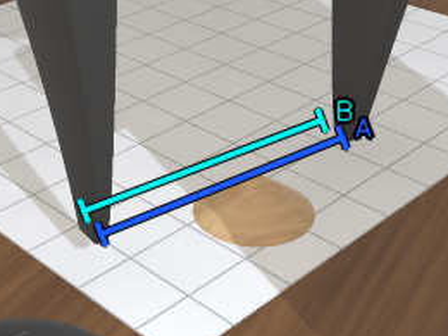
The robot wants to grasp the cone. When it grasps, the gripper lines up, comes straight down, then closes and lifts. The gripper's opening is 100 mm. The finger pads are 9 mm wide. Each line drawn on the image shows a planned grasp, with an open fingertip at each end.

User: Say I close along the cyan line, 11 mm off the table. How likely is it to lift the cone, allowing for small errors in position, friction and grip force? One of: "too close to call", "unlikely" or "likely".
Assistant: unlikely
